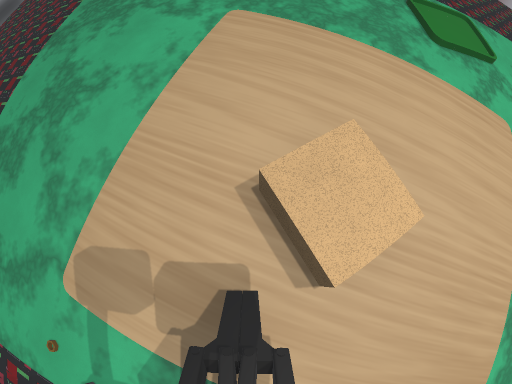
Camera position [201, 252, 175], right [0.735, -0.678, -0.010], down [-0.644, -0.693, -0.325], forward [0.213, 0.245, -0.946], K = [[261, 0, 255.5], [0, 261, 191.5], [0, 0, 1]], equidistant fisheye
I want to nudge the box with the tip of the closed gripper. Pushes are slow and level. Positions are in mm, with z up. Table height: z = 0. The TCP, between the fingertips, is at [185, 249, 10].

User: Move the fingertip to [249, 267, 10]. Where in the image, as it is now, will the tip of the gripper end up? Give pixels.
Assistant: [297, 211]

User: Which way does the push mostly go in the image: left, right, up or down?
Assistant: up

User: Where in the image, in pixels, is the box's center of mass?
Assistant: [339, 202]

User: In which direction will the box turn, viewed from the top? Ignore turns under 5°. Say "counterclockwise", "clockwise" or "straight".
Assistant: clockwise

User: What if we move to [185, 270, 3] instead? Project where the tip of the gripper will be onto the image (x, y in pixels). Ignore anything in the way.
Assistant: [222, 274]
